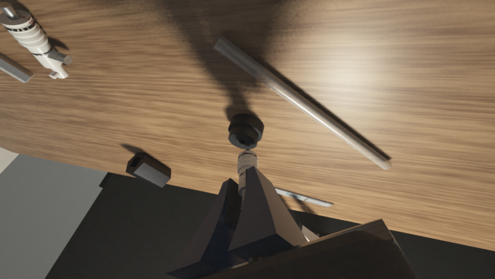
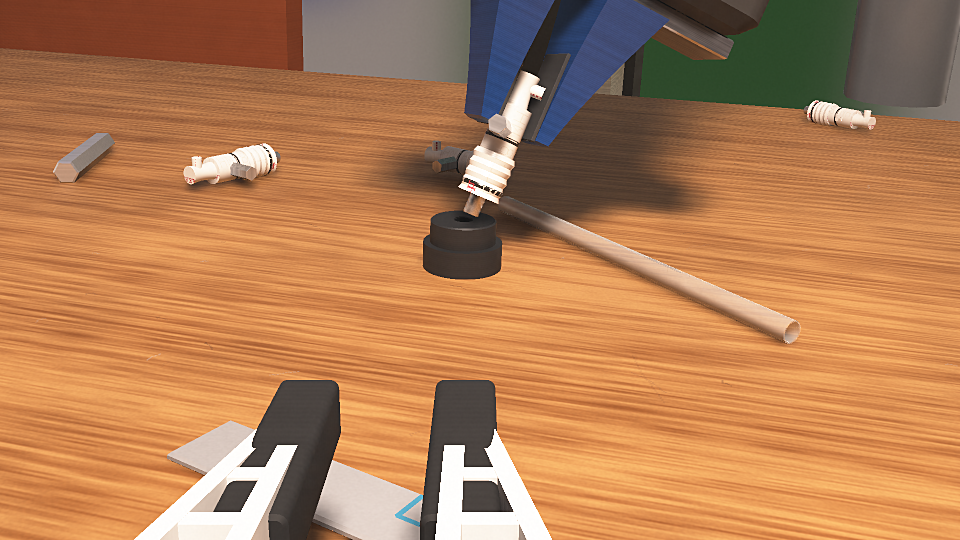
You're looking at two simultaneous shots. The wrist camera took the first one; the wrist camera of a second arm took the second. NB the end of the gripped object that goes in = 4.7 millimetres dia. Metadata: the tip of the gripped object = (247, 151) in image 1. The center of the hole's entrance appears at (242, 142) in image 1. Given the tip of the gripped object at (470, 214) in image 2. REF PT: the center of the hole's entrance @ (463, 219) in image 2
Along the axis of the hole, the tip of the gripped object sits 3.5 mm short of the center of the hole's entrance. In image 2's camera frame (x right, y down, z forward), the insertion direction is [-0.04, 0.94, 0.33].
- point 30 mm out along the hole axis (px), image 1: (229, 185)
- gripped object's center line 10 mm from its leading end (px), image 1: (247, 162)
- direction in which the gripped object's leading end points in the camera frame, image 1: [0.00, -0.61, 0.80]
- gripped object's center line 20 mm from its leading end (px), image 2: (497, 149)
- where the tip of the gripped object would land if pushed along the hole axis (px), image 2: (470, 225)
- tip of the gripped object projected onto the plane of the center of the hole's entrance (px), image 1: (248, 147)

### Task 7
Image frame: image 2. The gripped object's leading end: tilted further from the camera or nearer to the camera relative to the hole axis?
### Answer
nearer

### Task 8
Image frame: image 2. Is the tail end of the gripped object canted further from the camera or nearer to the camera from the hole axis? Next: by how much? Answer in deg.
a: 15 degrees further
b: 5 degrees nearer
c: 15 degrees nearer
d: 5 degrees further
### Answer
a

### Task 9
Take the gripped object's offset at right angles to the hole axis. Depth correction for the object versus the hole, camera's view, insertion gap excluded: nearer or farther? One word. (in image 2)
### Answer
farther

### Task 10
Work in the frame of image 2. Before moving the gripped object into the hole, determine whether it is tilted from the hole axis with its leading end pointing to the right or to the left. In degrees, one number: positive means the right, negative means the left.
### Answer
-21

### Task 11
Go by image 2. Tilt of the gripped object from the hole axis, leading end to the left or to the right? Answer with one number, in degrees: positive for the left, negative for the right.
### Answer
21
